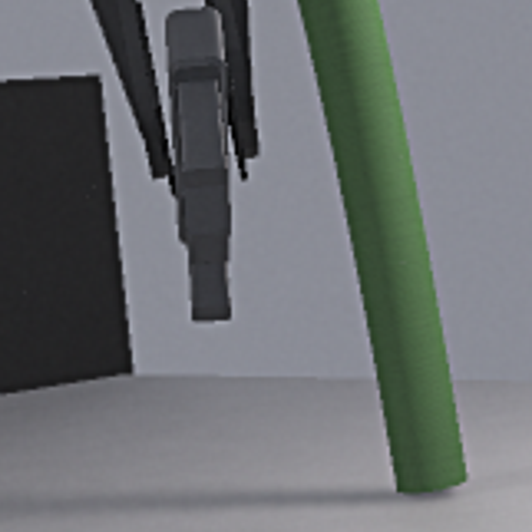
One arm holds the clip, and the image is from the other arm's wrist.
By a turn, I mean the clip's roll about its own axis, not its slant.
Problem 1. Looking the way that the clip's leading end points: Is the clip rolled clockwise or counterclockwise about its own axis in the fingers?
Counterclockwise
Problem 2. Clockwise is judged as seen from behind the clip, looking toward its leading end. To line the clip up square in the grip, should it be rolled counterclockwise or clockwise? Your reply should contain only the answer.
Clockwise
